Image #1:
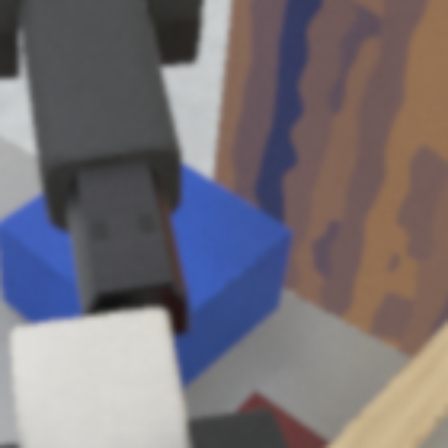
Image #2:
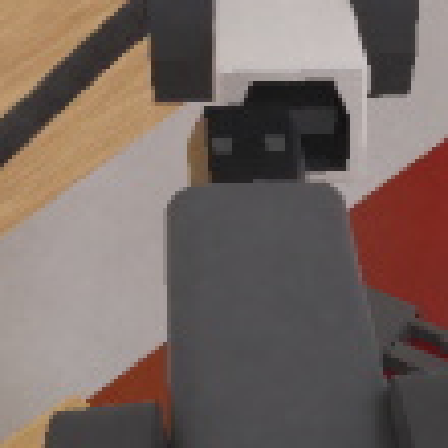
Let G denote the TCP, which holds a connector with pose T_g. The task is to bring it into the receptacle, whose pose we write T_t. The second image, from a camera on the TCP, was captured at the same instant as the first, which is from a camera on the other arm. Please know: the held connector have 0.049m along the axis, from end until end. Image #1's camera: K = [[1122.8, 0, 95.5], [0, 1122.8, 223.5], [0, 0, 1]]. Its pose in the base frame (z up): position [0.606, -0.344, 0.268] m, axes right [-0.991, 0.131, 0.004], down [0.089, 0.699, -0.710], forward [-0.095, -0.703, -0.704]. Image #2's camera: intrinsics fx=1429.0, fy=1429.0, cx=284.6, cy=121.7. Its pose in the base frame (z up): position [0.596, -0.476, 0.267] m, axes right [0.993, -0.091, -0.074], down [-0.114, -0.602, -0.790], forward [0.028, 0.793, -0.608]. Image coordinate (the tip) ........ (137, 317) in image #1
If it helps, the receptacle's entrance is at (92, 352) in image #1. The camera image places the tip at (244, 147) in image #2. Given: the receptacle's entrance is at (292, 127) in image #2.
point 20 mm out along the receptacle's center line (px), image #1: (64, 146)
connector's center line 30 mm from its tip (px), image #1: (85, 39)
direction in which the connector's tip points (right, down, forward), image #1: [0.13, 0.78, -0.61]
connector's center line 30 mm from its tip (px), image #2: (278, 438)
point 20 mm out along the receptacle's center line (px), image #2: (316, 293)
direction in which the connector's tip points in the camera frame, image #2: [-0.08, -0.50, 0.86]
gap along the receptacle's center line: 2.5 mm
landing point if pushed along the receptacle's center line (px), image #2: (242, 130)
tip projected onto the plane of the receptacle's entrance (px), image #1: (141, 345)
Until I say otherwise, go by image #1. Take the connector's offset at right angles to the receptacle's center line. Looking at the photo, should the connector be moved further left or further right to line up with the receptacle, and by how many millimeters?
Further left, 3.6 mm
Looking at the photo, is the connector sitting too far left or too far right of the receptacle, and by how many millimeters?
Too far right, 3.6 mm
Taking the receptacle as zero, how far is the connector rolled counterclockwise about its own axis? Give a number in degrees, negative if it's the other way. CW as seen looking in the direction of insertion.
0
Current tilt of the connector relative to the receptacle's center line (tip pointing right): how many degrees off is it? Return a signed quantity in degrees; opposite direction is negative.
1
